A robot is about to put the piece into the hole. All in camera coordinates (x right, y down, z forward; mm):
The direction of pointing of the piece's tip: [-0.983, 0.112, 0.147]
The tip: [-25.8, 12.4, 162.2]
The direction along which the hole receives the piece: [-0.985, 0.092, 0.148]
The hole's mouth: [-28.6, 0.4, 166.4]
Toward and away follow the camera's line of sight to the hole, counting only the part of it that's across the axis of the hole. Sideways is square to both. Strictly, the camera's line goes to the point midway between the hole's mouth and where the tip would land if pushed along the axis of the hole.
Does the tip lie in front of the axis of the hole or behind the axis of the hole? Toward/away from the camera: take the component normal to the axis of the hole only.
In front

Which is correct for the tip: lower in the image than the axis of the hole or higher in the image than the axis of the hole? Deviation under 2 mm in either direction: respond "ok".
Lower

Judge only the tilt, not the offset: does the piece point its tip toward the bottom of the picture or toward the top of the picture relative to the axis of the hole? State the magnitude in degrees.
1° down

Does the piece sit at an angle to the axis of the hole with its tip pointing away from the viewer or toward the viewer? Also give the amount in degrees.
0°
